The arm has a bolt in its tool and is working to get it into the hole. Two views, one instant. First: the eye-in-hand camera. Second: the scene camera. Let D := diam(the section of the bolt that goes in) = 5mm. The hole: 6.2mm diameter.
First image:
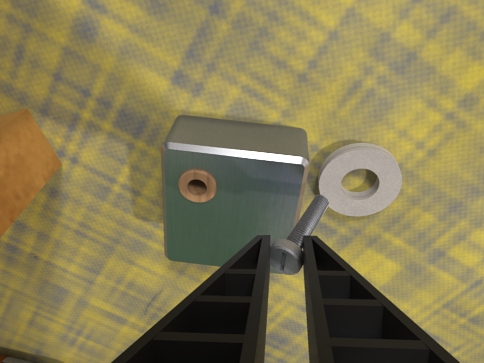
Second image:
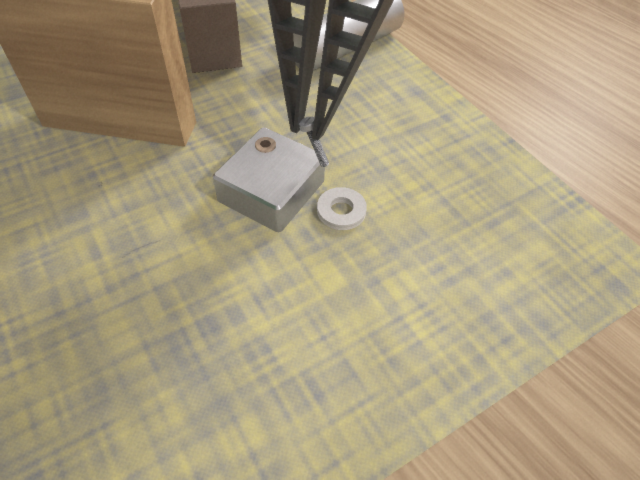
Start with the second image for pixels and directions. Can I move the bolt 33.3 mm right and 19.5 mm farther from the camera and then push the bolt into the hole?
No. That move goes the wrong way. Tilt the bolt's rear end 21° right and 11° closer to the camera, pivoting on its tip. Move the bolt 33.3 mm left and 19.5 mm farther from the camera. Then push it straight in.
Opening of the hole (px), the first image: (197, 187)
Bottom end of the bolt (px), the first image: (321, 201)
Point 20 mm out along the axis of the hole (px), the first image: (184, 229)
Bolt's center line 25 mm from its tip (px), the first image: (288, 252)
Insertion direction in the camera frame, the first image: [0.08, -0.56, 0.83]
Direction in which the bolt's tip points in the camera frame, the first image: [0.47, -0.51, 0.72]
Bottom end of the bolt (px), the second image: (325, 164)
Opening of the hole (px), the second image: (265, 143)
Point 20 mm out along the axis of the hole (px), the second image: (263, 116)
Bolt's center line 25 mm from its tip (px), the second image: (309, 127)
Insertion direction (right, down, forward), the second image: [-0.03, 0.60, 0.80]
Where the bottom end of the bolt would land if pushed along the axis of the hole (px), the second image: (324, 167)
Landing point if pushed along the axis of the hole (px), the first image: (321, 196)
